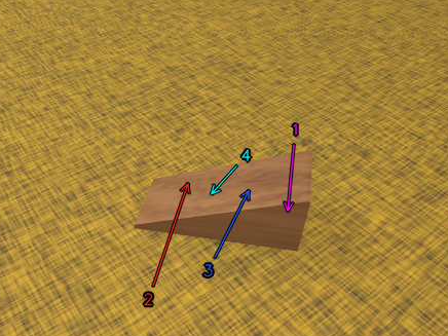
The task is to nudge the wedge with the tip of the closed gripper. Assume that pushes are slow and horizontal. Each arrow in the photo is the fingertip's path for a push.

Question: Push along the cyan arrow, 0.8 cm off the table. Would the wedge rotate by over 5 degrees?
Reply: Yes.
